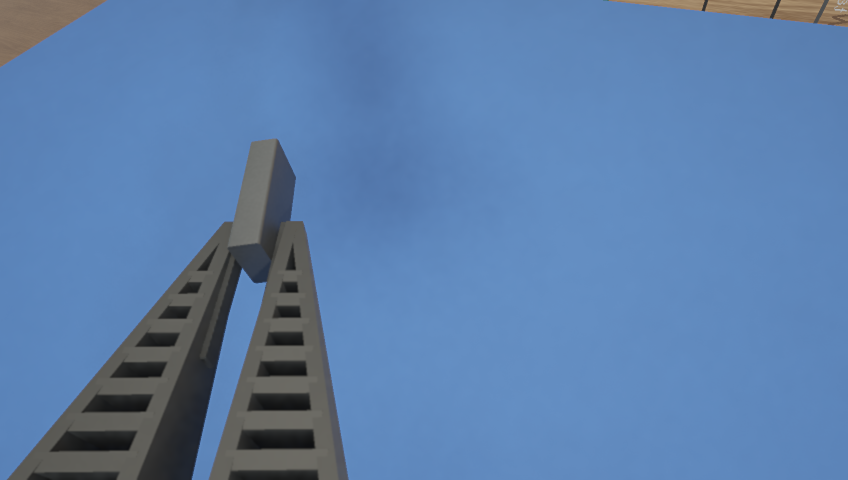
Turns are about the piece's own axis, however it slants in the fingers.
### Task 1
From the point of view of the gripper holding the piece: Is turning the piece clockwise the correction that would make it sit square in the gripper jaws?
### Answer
yes
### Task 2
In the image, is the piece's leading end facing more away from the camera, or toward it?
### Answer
away
